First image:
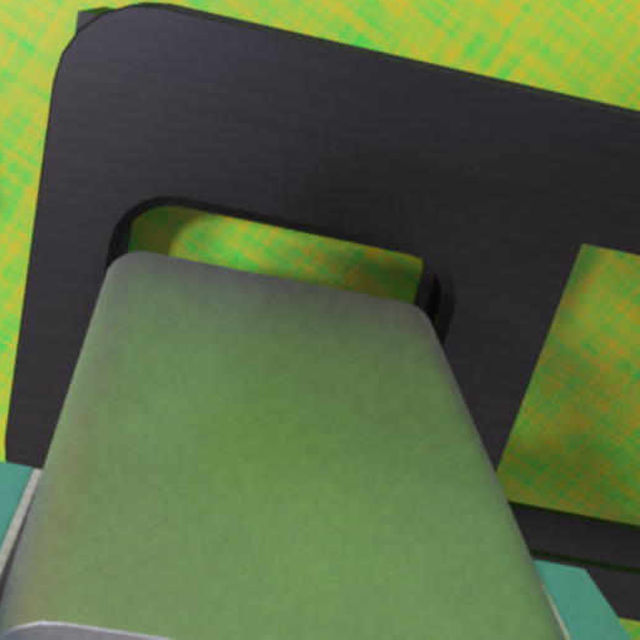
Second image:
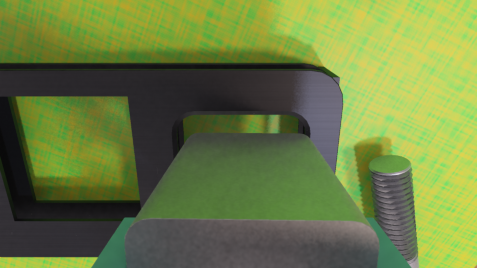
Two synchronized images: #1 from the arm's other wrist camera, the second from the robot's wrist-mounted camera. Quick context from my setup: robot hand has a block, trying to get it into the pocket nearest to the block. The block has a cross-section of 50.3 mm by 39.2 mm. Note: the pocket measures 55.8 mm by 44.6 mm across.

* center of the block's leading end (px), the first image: (250, 386)
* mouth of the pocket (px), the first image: (265, 353)
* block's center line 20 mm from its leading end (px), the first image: (252, 466)
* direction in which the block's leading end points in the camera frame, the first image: [0.00, -0.46, 0.89]
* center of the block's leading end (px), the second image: (248, 179)
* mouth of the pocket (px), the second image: (240, 163)
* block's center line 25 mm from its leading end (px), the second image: (248, 208)
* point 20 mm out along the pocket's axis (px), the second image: (241, 185)
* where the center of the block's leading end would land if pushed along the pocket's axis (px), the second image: (247, 163)
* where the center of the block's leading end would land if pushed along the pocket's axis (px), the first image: (249, 348)
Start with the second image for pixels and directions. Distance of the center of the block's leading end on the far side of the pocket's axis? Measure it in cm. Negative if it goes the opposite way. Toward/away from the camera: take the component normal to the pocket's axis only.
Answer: 0.03
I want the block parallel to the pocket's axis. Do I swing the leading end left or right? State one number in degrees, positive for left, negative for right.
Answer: 1
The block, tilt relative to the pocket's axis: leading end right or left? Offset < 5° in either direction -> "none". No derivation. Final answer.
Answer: none
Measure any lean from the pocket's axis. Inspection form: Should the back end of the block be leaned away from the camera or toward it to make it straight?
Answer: The back end should be leaned 6° away from the camera.
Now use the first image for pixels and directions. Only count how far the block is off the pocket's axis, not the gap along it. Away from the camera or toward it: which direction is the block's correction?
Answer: Away from the camera.
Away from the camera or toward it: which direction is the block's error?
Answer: Toward the camera.
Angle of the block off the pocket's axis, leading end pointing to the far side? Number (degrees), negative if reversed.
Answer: -6
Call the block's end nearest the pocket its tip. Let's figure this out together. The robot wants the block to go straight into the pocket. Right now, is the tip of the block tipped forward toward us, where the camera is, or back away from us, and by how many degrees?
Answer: Forward toward us, 6 degrees.
